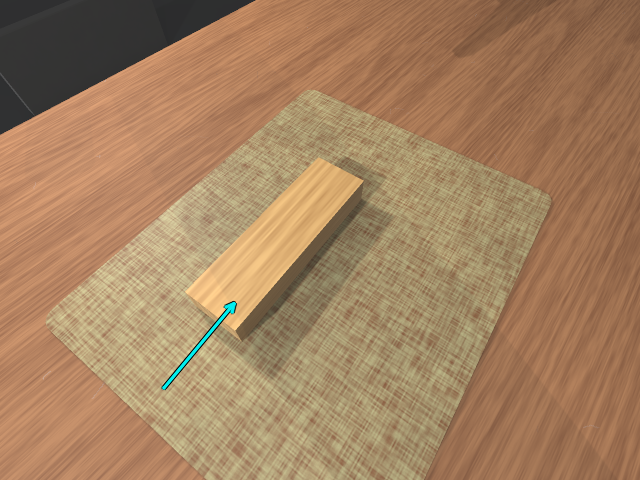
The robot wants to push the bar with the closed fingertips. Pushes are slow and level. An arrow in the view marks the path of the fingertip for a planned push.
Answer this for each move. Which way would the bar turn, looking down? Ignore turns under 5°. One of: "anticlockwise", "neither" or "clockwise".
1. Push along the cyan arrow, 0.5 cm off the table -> neither
